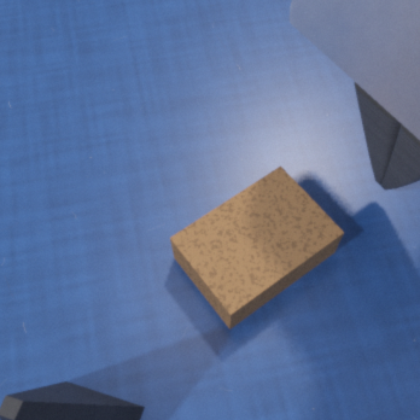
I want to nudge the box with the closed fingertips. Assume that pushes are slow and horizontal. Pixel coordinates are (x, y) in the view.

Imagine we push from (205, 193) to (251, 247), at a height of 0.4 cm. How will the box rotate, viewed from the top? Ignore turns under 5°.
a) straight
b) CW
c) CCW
a
